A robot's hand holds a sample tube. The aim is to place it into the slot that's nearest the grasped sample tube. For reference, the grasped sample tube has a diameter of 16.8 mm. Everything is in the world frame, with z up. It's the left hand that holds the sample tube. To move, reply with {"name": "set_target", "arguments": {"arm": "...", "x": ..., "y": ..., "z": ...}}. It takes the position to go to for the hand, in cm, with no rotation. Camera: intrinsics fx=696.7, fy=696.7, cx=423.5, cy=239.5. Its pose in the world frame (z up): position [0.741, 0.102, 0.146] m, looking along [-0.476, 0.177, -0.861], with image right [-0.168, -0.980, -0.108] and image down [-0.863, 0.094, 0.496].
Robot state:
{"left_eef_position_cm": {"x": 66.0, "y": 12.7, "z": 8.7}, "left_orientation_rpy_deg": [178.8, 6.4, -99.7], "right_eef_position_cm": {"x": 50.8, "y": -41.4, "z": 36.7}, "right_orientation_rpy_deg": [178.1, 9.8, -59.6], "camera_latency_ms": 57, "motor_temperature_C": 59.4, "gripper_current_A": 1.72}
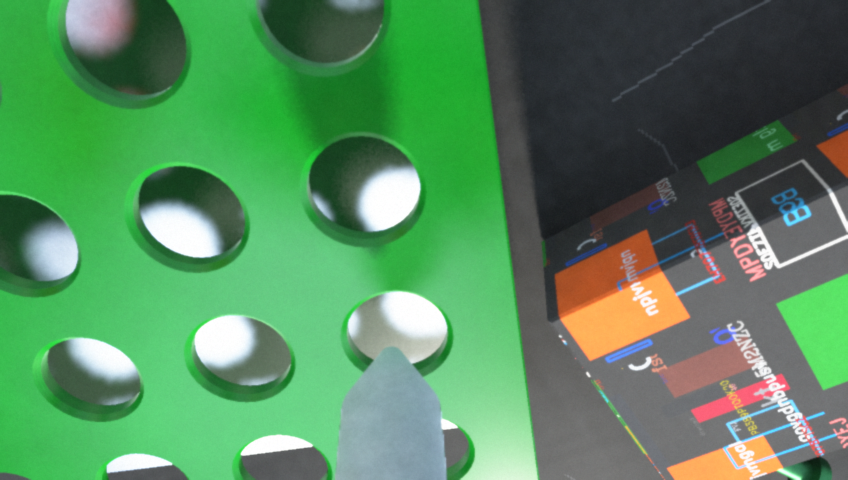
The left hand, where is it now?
{"x": 66.0, "y": 12.7, "z": 8.7}
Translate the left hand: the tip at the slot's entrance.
{"name": "set_target", "arguments": {"arm": "left", "x": 65.6, "y": 12.8, "z": 7.7}}
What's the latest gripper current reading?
1.72 A
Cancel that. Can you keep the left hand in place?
{"name": "set_target", "arguments": {"arm": "left", "x": 66.0, "y": 12.7, "z": 8.7}}
